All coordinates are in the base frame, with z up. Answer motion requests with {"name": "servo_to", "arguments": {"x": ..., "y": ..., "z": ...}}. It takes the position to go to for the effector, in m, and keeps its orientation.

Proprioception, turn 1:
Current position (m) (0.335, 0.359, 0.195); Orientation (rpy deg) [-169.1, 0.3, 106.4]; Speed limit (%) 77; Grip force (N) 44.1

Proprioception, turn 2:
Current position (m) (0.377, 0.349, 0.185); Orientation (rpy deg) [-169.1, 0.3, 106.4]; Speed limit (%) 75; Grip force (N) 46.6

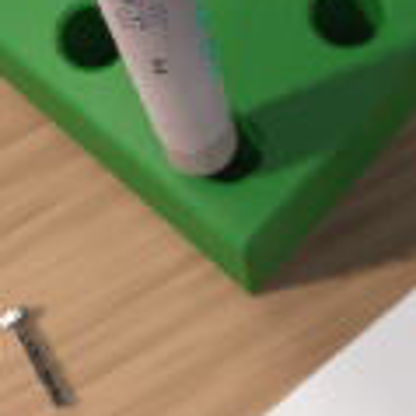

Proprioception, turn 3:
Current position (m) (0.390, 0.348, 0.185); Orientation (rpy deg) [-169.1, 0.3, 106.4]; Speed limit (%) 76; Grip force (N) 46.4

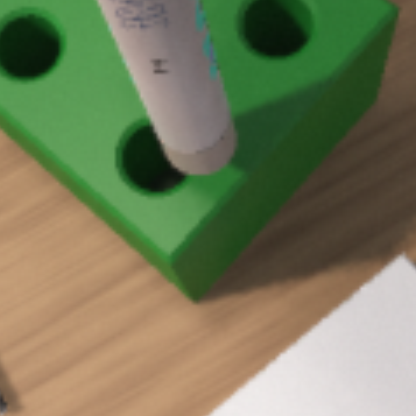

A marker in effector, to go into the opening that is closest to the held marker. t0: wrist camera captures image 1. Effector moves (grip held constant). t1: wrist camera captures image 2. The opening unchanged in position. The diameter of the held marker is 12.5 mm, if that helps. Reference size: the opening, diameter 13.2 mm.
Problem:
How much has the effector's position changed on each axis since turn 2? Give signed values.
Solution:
(0.013, -0.001, 0.000)

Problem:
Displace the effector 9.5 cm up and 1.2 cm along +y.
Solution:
{"name": "servo_to", "arguments": {"x": 0.390, "y": 0.360, "z": 0.280}}
